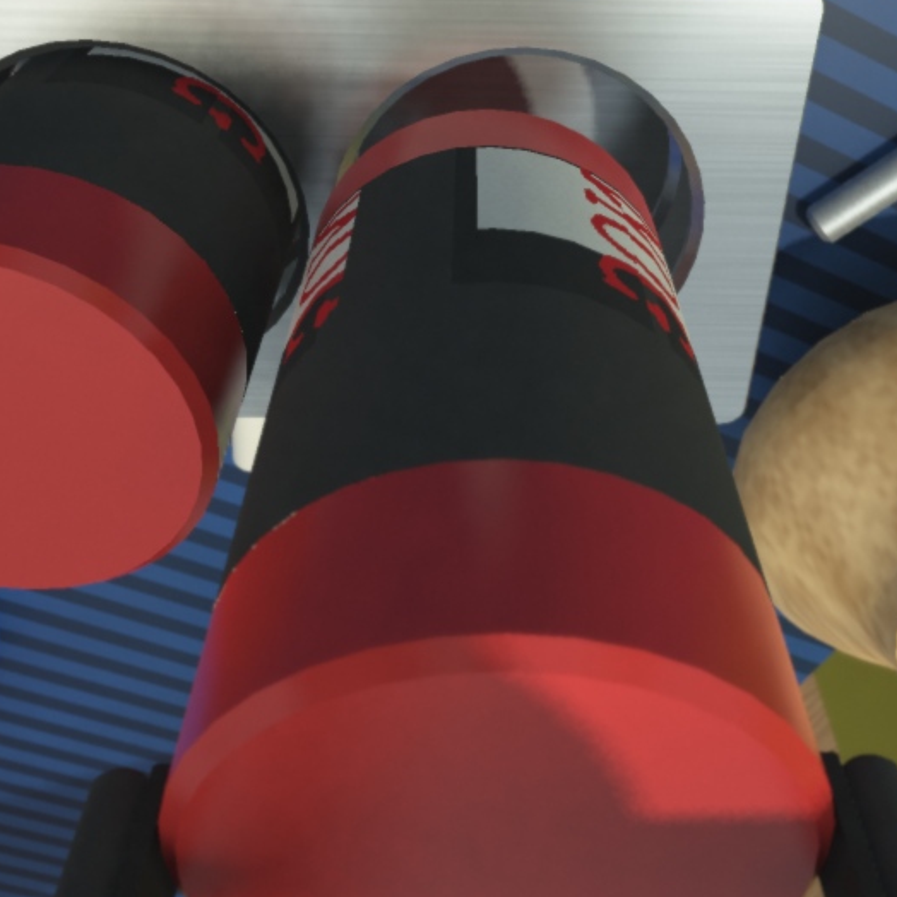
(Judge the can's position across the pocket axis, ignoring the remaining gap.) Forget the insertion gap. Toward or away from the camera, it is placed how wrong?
Too far away from the camera

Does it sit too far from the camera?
Yes.

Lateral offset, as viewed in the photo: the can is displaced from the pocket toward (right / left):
Left

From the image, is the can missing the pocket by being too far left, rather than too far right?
Yes

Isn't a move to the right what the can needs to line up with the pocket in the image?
Yes
